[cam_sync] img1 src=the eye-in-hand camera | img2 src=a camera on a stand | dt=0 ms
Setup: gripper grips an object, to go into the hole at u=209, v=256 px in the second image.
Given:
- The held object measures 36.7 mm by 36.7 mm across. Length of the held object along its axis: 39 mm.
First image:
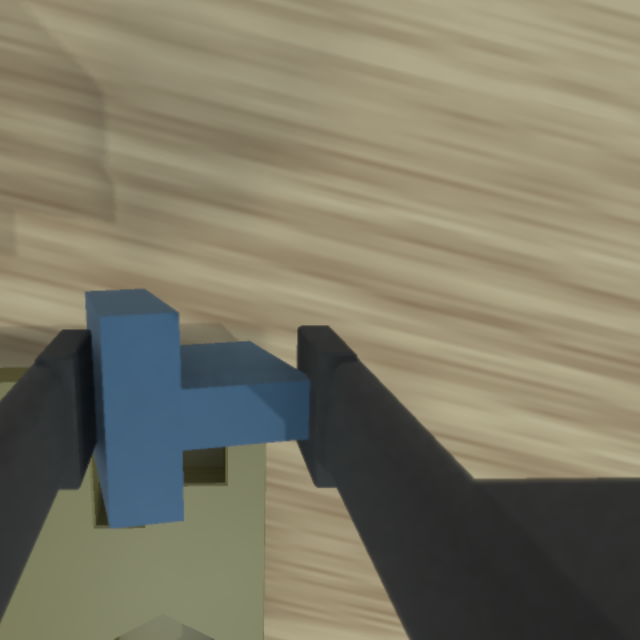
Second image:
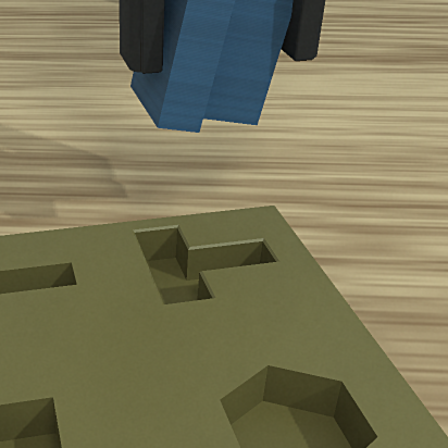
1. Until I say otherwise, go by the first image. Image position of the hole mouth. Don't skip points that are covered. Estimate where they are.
(158, 465)
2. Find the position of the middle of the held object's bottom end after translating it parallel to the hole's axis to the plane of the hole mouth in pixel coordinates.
(174, 339)
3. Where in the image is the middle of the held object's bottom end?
(171, 369)
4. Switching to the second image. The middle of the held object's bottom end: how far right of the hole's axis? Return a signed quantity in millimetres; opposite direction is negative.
-6.6
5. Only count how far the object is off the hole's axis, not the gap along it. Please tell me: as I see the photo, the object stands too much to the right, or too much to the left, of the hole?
Too much to the left
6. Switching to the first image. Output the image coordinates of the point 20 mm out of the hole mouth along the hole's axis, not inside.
(154, 496)
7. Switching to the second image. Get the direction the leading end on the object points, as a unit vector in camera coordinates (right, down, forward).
[-0.19, 0.85, 0.50]
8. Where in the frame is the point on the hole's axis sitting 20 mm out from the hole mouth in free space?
(214, 198)
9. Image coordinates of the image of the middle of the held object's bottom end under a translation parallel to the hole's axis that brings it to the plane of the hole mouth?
(193, 196)
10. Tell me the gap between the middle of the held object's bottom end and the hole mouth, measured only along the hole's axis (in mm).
30.3 mm
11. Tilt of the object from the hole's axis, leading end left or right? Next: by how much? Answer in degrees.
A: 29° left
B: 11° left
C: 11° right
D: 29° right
B
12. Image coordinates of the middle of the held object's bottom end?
(198, 112)
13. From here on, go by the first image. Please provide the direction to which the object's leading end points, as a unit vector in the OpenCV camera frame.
[-0.19, -0.21, 0.96]
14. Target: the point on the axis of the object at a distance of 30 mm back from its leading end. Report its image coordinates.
(201, 404)
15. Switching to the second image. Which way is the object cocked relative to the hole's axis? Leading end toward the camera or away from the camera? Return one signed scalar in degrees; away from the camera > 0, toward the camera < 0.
-6
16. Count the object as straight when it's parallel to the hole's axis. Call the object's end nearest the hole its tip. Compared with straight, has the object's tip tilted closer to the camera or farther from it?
Closer to the camera.
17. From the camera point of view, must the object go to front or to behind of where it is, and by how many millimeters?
To front, 35.9 mm
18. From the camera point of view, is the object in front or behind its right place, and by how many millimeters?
Behind, 35.9 mm
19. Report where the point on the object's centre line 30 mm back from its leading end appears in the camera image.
(223, 16)
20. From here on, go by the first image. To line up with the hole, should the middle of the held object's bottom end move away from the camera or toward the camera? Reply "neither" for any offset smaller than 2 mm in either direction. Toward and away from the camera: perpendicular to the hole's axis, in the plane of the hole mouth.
Away
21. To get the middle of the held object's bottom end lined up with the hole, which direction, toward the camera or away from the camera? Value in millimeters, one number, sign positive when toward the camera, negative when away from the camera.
-36.5
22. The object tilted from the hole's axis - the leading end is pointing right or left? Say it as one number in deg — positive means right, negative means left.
-12
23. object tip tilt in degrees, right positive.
-12
